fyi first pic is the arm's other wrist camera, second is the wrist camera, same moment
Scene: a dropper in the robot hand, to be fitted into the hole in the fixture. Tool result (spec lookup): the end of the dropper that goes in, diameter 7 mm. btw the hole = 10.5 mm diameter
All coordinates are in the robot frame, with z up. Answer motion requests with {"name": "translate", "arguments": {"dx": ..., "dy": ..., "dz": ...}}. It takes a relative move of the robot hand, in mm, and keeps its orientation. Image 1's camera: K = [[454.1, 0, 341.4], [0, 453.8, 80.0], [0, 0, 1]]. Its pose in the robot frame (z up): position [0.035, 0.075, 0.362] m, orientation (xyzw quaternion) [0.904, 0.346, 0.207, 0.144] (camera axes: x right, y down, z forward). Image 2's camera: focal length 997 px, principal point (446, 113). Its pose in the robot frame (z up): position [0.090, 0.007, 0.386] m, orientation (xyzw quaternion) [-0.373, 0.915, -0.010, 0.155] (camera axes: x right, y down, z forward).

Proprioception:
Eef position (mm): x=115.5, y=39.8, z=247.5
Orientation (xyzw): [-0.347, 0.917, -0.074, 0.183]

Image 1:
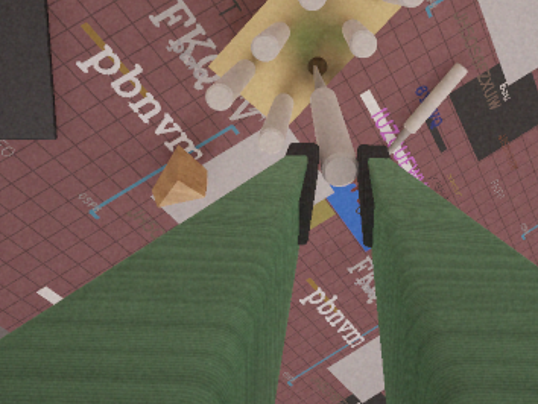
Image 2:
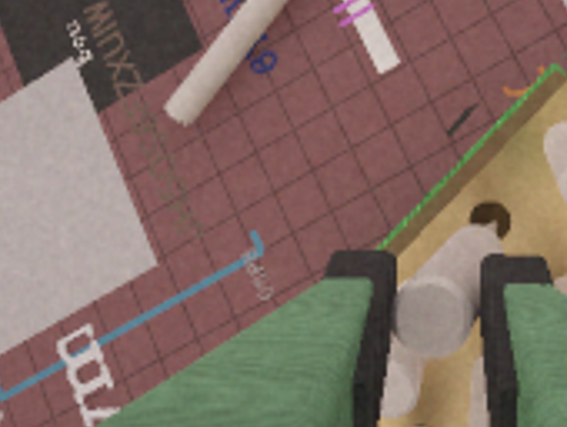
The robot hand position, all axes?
x=115.5, y=39.8, z=247.5
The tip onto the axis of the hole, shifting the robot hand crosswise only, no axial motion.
{"name": "translate", "arguments": {"dx": 1.1, "dy": 0.7, "dz": 0.4}}
